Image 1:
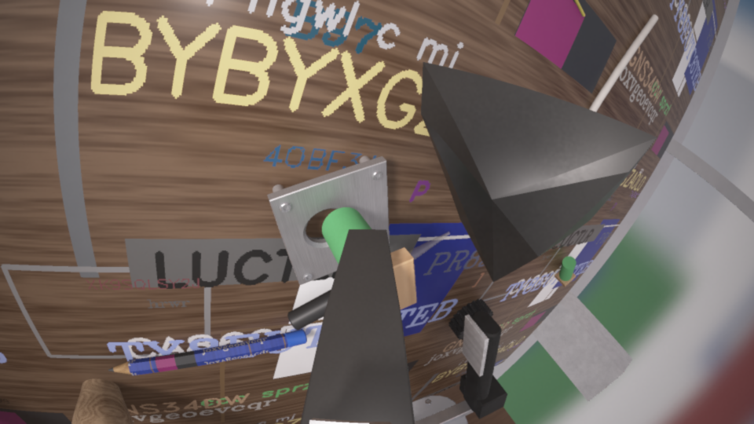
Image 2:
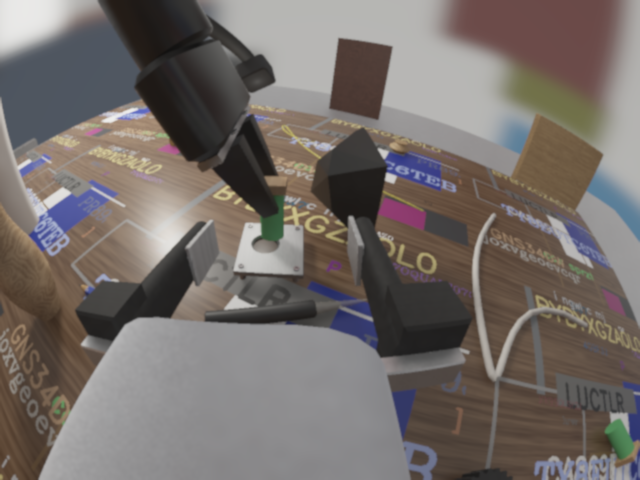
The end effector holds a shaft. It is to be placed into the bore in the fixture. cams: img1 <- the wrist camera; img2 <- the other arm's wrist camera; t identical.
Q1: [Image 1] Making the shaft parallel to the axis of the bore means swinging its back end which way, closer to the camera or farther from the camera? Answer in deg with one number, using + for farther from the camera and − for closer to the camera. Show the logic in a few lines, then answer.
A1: Tip at [342, 226]
10 mm back along its center line: [350, 238]
If it were straight, that would be at [351, 240]
The difference has a component of 2.7 px closer to the camera
At about 1.51 px/mm, that's 2.7 / 1.51 = 1.8 mm
Its back end leans asin(1.8 / 10) = 10° that way, so its tip points farther from the camera
Answer: 10
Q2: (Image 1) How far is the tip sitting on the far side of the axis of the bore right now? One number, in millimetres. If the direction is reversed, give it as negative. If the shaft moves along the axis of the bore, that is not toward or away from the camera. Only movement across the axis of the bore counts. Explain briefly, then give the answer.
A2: Image 1: tip at [342, 226], bore at [327, 228]
Image 2: tip at [272, 235], bore at [265, 243]
Let g be the gap along the axis, d the offset away from image 1's camera, and s the offset to the right in image 1
s ≈ 6.5 mm
In image 1 it looks 2.3 mm out along the axis: 0.72 g + 0.69 d - 0.02 s = 2.3
In image 2 it looks 6.8 mm out along the axis: 0.74 g - 0.67 d + 0.07 s = 6.8
Solving: g = 6.0 mm, d = -2.8 mm
Answer: -2.8
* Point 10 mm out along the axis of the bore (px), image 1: [335, 242]
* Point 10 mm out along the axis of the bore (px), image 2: [265, 234]
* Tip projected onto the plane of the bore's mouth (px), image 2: [272, 240]
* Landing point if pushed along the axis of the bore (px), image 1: [337, 218]
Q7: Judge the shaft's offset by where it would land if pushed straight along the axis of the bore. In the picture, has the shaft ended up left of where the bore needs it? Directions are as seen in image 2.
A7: No
